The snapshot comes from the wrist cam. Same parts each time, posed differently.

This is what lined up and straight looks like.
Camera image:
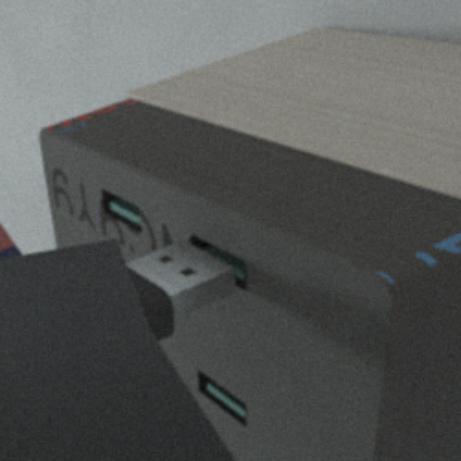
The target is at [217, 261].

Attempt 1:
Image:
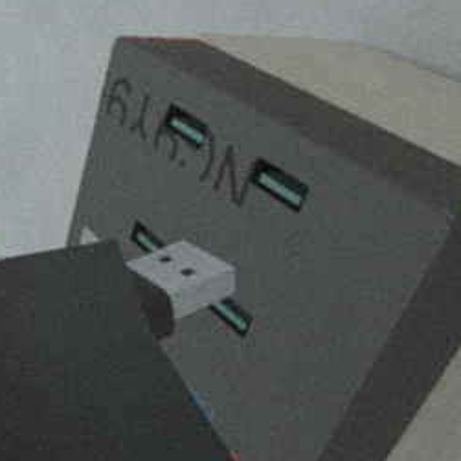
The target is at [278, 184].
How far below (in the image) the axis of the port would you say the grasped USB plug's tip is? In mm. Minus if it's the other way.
11.7
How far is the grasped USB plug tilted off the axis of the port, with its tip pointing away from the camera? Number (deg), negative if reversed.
-8
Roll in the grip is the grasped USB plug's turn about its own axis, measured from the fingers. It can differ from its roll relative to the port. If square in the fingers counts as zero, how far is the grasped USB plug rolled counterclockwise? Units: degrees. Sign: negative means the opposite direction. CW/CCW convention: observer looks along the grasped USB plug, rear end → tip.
0
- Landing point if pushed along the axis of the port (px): [321, 251]

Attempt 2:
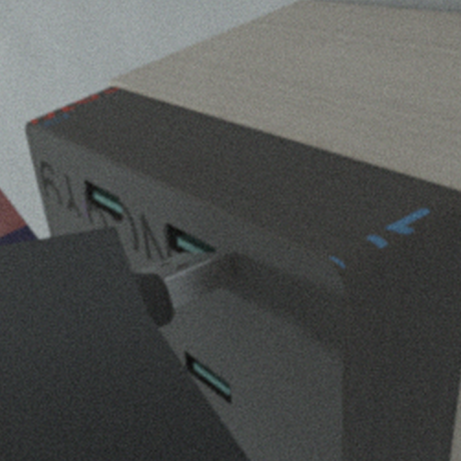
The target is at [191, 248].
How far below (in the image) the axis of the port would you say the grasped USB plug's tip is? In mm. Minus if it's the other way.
3.6
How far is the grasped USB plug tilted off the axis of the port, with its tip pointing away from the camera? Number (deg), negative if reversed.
3
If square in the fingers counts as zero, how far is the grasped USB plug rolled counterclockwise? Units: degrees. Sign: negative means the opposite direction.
22
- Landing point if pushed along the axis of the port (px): [214, 263]

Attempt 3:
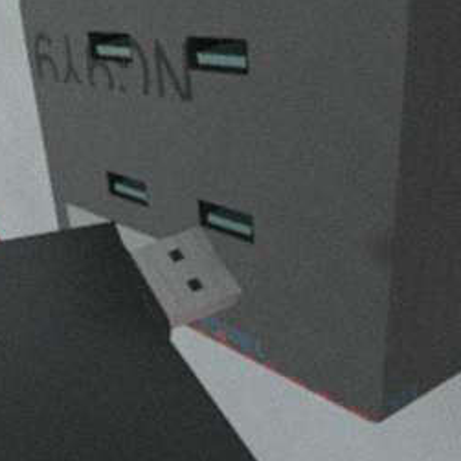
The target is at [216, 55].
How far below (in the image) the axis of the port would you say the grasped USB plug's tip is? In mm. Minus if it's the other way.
28.0
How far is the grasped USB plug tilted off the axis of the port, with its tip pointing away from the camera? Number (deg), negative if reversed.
-11
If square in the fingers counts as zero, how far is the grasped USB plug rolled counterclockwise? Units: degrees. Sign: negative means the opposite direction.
-31
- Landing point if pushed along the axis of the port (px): [279, 234]

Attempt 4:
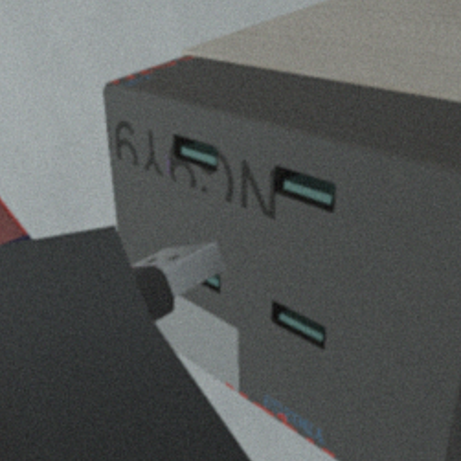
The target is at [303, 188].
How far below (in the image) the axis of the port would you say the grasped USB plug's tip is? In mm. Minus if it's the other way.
3.1
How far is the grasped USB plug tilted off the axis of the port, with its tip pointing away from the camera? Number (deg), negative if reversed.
6
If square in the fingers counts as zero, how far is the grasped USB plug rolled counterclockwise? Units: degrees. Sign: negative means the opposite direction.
23
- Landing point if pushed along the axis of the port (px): [304, 209]

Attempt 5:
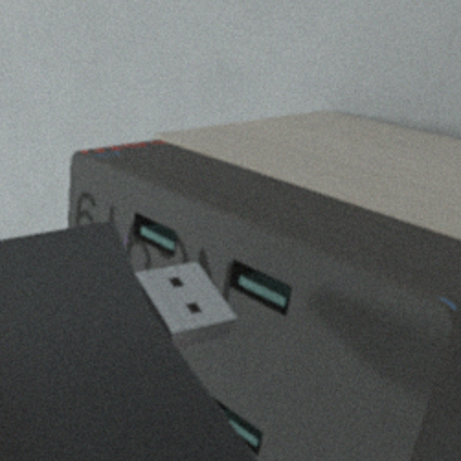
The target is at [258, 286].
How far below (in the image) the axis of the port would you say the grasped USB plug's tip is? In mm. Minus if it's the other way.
0.0
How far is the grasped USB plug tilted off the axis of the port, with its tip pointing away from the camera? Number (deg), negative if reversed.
-5
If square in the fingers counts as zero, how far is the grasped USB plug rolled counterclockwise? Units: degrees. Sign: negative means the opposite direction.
-22
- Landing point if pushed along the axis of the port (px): [258, 287]

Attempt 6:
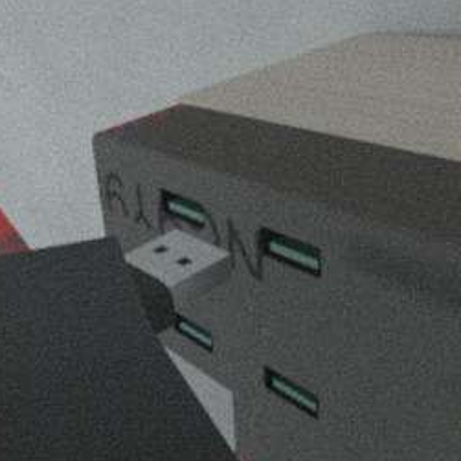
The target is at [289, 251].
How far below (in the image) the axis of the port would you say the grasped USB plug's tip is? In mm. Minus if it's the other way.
-4.8
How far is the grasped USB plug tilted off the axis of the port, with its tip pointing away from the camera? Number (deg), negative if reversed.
0
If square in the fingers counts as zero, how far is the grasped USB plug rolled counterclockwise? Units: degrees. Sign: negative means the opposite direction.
0
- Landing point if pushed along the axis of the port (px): [266, 226]

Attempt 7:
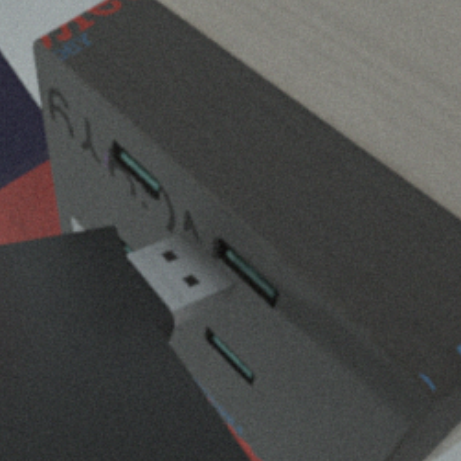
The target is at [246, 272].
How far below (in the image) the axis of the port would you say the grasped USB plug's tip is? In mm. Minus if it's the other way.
-4.0
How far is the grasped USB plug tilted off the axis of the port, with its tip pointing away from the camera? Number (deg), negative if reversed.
8
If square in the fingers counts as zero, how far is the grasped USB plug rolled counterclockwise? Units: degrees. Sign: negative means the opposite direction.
-23
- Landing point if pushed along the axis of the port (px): [226, 253]
